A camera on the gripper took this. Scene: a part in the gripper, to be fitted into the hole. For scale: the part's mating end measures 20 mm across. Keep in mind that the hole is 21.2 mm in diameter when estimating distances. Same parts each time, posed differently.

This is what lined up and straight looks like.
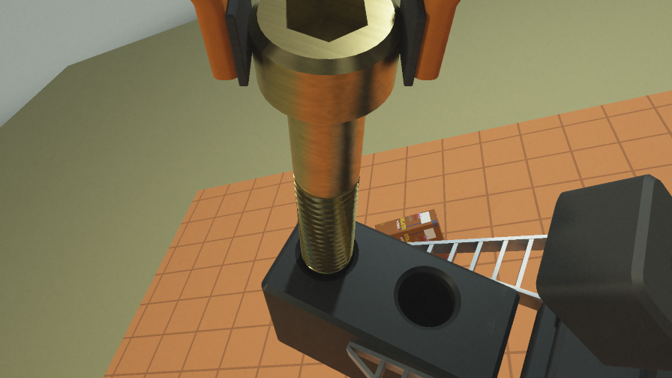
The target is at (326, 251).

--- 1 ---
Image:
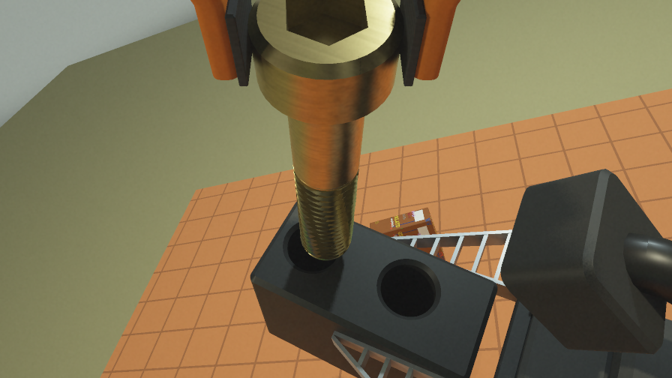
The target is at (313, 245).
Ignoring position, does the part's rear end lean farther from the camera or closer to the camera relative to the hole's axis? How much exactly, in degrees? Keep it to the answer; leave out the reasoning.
3° closer
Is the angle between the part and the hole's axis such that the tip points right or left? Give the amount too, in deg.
0°
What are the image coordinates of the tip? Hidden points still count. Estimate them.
(326, 238)
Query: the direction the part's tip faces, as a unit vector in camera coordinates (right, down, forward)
[-0.02, 0.50, 0.87]

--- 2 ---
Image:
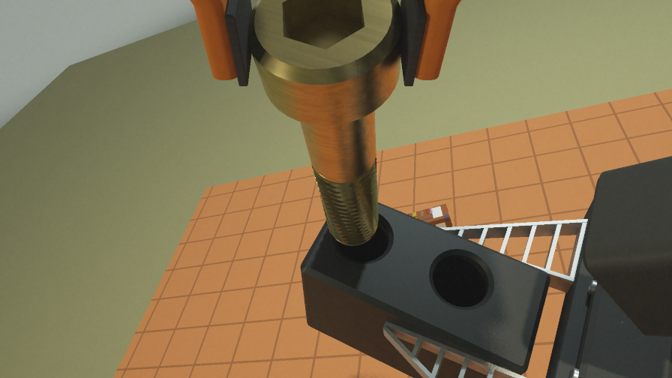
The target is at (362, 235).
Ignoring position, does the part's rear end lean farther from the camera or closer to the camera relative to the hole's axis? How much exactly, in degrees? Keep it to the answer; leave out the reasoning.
7° closer
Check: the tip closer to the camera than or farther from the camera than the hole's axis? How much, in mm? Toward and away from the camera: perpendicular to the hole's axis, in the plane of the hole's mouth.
2.8 mm farther
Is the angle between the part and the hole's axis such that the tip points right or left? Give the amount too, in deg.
5° right
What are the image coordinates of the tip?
(353, 223)
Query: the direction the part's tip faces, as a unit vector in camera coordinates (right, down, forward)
[0.09, 0.44, 0.89]

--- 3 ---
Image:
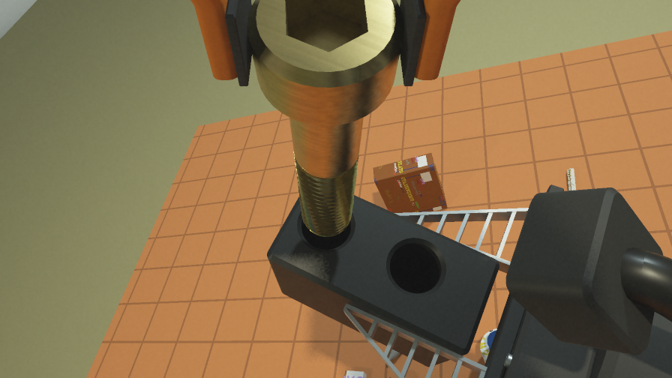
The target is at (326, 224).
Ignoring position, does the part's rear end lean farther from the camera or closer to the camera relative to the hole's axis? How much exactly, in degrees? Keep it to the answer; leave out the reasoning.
0°
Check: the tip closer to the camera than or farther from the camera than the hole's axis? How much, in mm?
0.1 mm closer
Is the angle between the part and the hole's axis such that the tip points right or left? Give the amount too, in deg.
0°
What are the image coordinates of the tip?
(326, 214)
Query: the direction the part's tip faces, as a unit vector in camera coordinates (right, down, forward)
[-0.01, 0.41, 0.91]

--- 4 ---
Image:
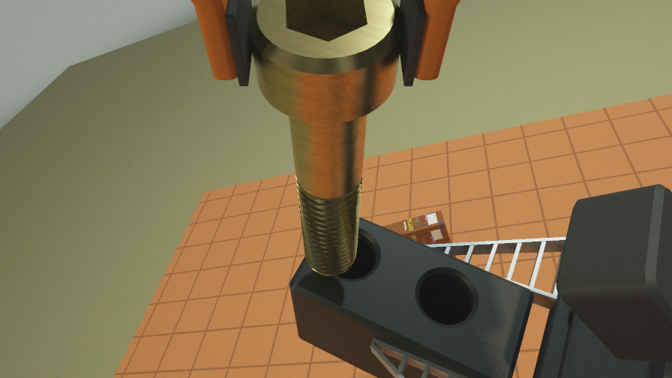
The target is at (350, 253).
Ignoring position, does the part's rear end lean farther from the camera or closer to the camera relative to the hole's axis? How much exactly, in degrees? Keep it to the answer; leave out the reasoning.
0°
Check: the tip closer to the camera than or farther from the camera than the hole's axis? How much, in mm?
5.3 mm closer
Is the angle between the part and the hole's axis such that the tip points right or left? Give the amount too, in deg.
1° right
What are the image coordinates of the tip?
(330, 253)
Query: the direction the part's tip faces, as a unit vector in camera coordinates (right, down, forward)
[0.00, 0.55, 0.83]

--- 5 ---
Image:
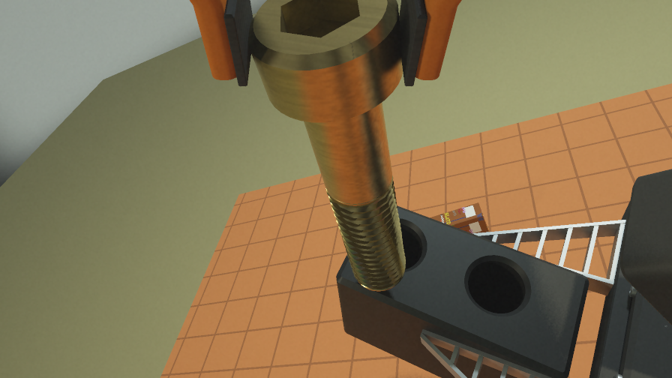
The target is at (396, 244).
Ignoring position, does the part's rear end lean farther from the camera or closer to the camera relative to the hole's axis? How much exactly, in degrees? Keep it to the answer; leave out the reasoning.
4° farther
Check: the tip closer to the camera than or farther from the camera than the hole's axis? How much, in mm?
14.6 mm closer
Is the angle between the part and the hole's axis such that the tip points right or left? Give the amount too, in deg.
8° right
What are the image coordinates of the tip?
(379, 268)
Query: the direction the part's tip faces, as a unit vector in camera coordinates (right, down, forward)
[0.18, 0.60, 0.78]

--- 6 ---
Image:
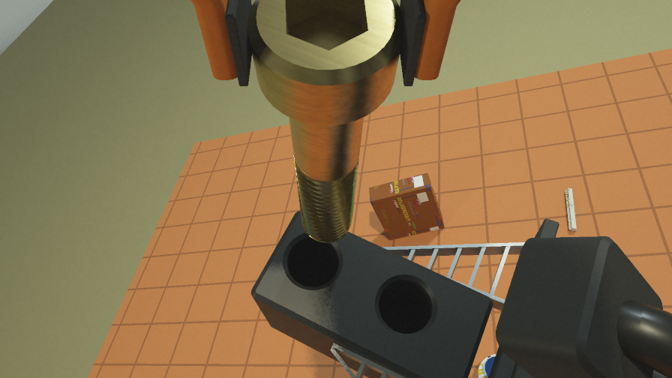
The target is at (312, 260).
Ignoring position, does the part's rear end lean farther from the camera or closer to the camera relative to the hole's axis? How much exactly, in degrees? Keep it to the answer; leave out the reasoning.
0°
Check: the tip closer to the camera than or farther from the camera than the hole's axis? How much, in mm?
12.6 mm farther
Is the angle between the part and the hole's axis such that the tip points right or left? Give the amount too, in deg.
0°
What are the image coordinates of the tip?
(326, 220)
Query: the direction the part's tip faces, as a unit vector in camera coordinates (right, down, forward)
[-0.01, 0.43, 0.90]

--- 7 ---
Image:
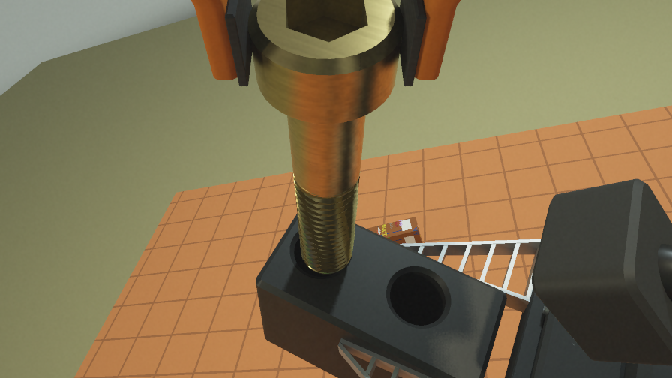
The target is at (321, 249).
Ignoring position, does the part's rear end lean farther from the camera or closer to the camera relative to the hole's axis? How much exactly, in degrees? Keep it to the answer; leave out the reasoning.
1° closer
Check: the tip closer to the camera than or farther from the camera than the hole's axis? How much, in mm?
1.8 mm closer
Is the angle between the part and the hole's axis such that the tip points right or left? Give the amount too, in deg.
3° right
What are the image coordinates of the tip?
(326, 251)
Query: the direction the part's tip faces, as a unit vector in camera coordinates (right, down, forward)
[-0.01, 0.54, 0.84]
